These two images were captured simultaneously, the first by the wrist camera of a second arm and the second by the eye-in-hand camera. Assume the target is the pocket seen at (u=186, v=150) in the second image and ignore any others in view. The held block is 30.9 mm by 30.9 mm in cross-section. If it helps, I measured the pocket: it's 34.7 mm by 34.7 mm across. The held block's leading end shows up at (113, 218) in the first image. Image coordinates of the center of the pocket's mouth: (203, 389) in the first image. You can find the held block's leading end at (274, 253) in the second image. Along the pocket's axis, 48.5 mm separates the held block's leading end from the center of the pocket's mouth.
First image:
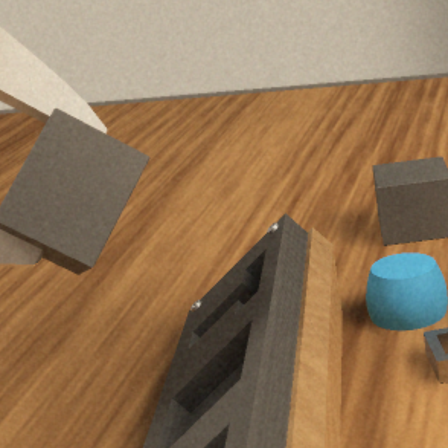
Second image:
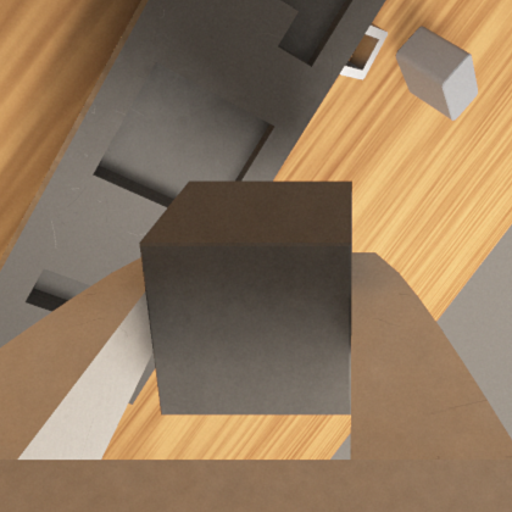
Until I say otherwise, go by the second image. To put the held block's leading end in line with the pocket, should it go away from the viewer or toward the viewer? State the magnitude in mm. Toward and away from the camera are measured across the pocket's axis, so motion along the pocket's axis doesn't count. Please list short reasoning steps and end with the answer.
The second image: leading end at (274, 253), pocket at (186, 150)
The first image: leading end at (113, 218), pocket at (203, 389)
Let g be the gap along the axis, d the offset away from the second image's camera, and s the offset to the right in the second image
s ≈ 19.0 mm
In the second image it looks 17.9 mm out along the axis: 0.34 g + 0.93 d - 0.17 s = 17.9
In the first image it looks 46.1 mm out along the axis: 0.97 g - 0.24 d + 0.01 s = 46.1
Solving: g = 48.6 mm, d = 5.0 mm
So: 5.0 mm toward

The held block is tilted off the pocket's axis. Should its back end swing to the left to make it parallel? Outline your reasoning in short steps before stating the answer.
Leading end at (274, 253)
20 mm back along its center line: (257, 312)
If it were straight, that would be at (285, 315)
The difference has a component of 28.2 px to the left
At about 6.16 px/mm, that's 28.2 / 6.16 = 4.6 mm
Its back end leans asin(4.6 / 20) = 13° that way, so its leading end points to the right
So: no

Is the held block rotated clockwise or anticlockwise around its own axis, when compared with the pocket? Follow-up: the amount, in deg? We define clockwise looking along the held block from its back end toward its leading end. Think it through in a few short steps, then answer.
Across its leading end, its midline runs from (196, 253) to (352, 253)
Matched to the pocket, that would run from (205, 214) to (339, 291)
So it's rolled about 33° anticlockwise
So: 33° anticlockwise
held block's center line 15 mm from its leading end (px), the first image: (60, 191)
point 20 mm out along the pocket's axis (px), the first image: (146, 343)
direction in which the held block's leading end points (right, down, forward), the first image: [0.84, 0.46, 0.27]
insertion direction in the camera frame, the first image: [0.72, 0.65, 0.24]
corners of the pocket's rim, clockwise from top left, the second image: (155, 61), (275, 126), (212, 227), (92, 174)
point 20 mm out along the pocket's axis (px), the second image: (181, 178)
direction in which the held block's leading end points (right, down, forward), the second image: [0.00, -0.29, 0.96]
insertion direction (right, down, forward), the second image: [-0.23, -0.33, 0.92]
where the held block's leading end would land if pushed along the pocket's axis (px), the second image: (257, 165)
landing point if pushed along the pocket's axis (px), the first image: (252, 334)
